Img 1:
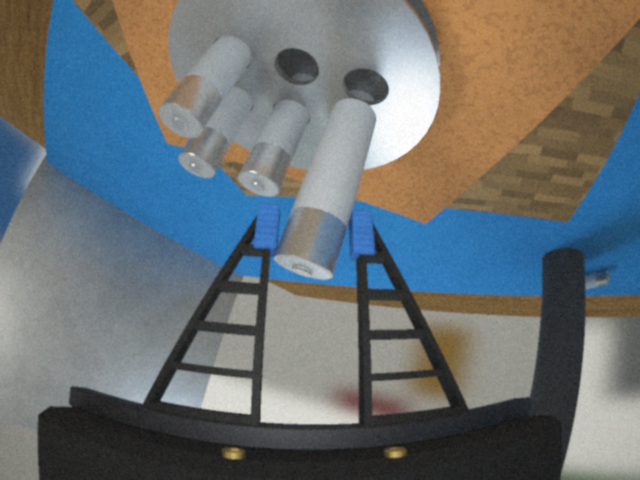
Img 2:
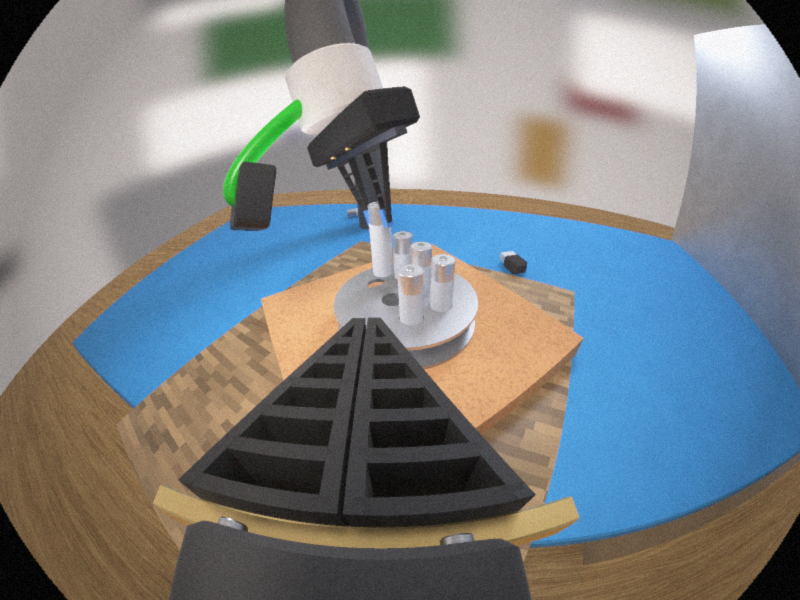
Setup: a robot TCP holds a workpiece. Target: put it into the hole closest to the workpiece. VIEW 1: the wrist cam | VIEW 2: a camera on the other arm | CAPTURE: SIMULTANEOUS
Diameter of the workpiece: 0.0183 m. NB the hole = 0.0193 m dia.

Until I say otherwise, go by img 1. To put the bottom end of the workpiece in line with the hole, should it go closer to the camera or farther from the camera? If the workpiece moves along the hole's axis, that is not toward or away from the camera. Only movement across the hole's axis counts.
Closer
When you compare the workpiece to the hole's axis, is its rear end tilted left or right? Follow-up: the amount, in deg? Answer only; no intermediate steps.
Left, 1°
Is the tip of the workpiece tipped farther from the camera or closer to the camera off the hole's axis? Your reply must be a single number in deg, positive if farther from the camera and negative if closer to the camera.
0
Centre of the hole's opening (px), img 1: (365, 87)
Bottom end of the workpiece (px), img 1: (354, 115)
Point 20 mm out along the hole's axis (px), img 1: (355, 119)
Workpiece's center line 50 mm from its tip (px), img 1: (317, 224)
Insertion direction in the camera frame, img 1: [0.27, -0.89, 0.36]
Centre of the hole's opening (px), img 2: (377, 284)
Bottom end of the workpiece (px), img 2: (383, 272)
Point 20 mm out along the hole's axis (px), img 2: (375, 265)
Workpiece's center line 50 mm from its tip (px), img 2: (379, 221)
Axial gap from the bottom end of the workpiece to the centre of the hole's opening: 10.9 mm
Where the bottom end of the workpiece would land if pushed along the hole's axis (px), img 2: (384, 282)
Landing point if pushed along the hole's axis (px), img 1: (359, 98)
